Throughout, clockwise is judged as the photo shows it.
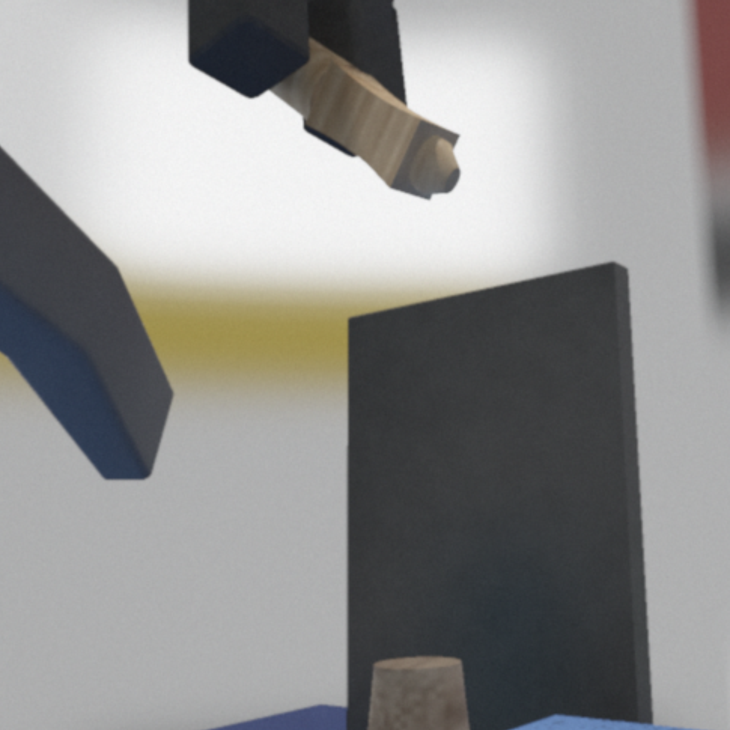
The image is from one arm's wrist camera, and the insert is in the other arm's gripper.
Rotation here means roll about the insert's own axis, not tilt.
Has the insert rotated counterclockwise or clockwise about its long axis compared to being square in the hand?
Counterclockwise

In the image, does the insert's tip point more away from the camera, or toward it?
Toward

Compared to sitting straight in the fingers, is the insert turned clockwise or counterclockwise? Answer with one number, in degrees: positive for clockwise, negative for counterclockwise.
-10
